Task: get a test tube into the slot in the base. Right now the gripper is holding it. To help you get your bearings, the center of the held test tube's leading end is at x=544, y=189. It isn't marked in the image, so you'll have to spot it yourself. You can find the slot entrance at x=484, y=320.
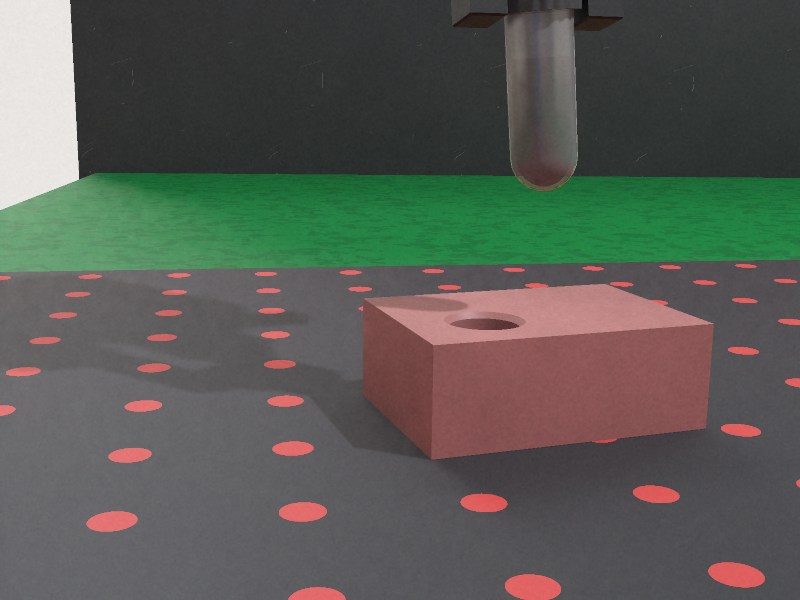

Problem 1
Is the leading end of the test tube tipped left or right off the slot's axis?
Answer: Right

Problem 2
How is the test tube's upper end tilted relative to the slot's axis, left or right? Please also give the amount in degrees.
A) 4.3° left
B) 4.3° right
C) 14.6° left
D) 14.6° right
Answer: A

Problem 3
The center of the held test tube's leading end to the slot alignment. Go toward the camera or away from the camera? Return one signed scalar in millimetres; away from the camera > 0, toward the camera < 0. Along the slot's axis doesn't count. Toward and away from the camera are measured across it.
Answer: -5.5

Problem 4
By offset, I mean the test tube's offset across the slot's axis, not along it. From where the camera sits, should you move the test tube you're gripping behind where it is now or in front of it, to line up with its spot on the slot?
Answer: In front

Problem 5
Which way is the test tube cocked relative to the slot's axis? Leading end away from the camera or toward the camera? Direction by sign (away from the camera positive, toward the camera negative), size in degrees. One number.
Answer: 1.4
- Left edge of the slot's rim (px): x=449, y=319
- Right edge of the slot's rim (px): x=519, y=321
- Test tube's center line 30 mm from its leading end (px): x=539, y=27
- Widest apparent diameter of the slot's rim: 70 px
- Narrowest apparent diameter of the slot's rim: 16 px
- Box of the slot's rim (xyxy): [449, 312, 519, 328]
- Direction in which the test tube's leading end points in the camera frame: [0.07, 0.97, 0.22]
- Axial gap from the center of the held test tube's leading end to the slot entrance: 24.6 mm
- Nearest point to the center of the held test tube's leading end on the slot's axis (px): x=488, y=191
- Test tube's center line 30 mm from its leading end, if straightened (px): x=551, y=27
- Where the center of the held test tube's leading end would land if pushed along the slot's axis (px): x=539, y=316
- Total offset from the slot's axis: 11.9 mm
